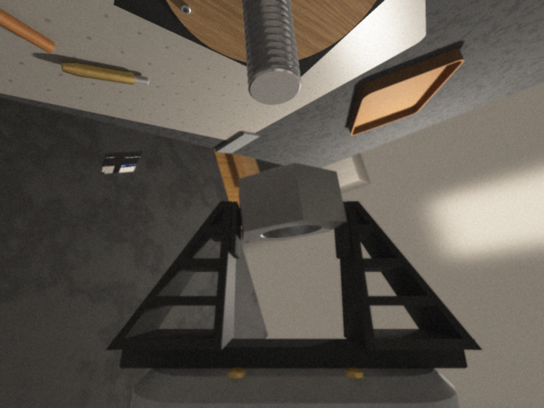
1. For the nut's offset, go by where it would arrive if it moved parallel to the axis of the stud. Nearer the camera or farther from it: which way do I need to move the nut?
Nearer the camera.
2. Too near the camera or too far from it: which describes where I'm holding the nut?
Too far from it.
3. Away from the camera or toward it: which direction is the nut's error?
Away from the camera.
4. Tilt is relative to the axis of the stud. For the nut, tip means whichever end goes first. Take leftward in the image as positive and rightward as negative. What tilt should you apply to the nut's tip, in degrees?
-2°
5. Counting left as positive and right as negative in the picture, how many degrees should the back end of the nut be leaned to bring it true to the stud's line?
2°
